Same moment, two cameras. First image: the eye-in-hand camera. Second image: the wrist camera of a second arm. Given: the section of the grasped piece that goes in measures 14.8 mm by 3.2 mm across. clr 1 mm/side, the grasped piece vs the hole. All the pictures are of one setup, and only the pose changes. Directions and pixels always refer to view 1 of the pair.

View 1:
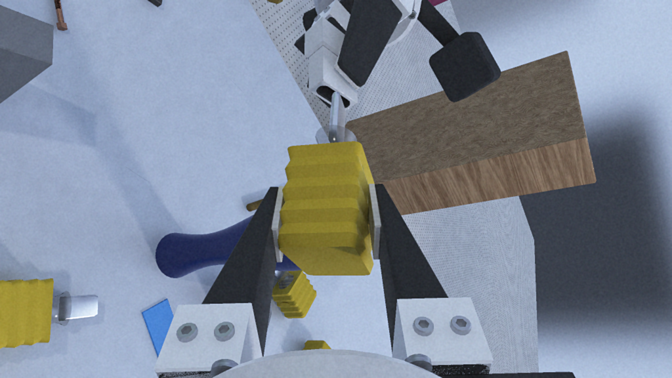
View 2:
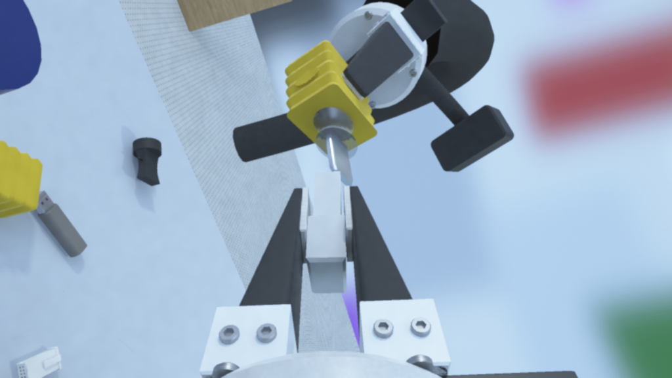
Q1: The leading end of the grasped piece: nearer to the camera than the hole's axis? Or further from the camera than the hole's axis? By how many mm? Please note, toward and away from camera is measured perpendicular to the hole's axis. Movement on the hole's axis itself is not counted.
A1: nearer, 5.0 mm
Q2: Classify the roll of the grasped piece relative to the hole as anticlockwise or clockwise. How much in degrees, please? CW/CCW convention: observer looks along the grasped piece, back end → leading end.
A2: clockwise, 32.3°
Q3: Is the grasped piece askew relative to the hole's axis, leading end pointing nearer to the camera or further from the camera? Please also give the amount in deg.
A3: nearer, 4.0°
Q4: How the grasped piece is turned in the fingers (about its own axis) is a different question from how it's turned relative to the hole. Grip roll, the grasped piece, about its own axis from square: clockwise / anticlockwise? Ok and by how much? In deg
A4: anticlockwise, 12.5°
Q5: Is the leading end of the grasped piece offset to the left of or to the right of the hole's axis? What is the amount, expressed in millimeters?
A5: right, 2.3 mm
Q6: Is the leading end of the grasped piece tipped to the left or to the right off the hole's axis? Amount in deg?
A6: right, 4.7°
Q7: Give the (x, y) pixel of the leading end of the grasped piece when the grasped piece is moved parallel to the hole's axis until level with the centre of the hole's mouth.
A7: x=338, y=89
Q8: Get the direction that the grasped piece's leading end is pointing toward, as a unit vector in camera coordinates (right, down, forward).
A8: [0.06, -0.90, 0.44]

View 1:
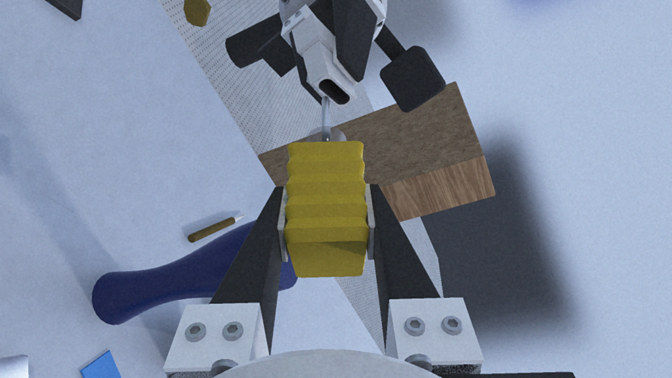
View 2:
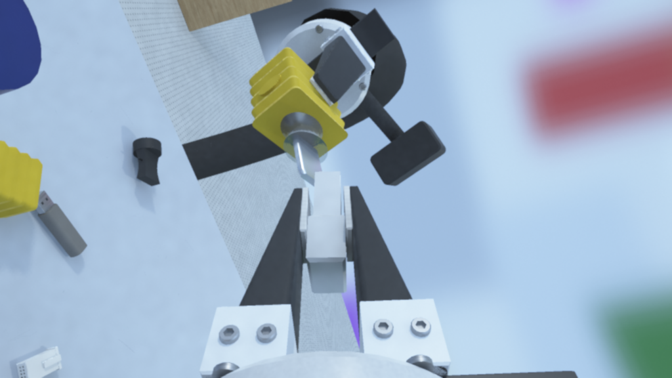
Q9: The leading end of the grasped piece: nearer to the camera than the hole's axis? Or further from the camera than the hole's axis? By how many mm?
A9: further, 3.7 mm
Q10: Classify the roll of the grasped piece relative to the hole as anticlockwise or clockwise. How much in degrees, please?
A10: clockwise, 35.6°
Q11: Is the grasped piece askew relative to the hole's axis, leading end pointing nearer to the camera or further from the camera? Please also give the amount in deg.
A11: nearer, 1.7°
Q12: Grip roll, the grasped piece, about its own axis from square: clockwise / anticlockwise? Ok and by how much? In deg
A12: 0.0°
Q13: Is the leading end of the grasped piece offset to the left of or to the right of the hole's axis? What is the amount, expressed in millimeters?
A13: left, 5.1 mm
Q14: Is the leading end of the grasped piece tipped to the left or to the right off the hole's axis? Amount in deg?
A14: right, 11.1°
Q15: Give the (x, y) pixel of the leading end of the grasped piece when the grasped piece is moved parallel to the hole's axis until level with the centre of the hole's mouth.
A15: x=324, y=101
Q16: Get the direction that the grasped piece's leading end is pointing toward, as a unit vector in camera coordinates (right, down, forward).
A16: [-0.02, -0.87, 0.50]

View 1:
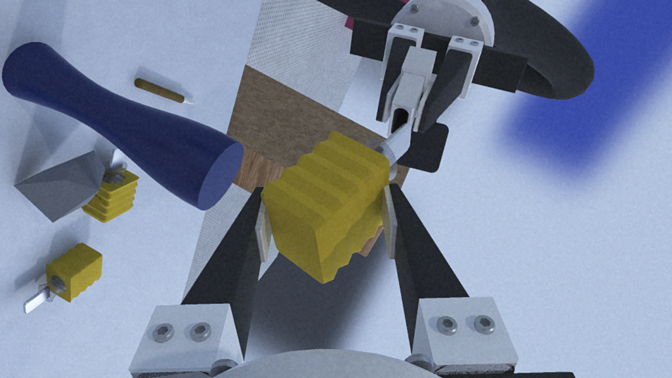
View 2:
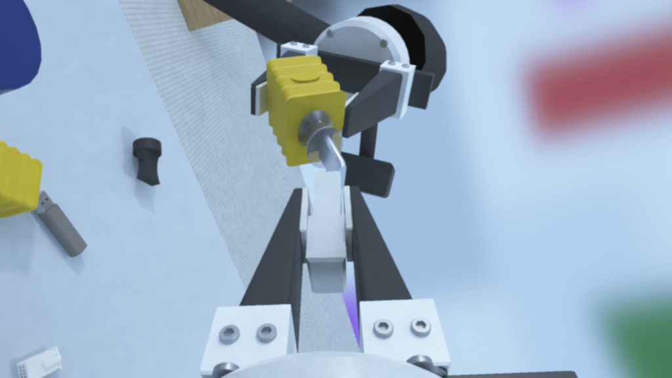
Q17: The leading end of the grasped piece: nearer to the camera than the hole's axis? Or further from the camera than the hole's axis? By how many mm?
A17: nearer, 0.6 mm
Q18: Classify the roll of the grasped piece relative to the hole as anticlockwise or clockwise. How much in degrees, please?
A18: anticlockwise, 7.6°
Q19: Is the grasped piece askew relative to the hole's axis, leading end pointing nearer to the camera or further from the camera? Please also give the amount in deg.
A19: further, 2.1°
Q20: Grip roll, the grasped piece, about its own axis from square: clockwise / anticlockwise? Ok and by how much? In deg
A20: anticlockwise, 3.7°
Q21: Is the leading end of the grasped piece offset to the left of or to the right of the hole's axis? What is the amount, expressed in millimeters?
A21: right, 5.0 mm
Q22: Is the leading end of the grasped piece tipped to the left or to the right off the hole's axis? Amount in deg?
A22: right, 21.4°
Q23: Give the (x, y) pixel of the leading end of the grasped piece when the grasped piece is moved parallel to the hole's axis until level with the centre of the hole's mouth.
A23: x=411, y=126
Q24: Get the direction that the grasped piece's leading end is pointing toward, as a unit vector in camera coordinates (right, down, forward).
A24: [0.65, -0.59, 0.48]
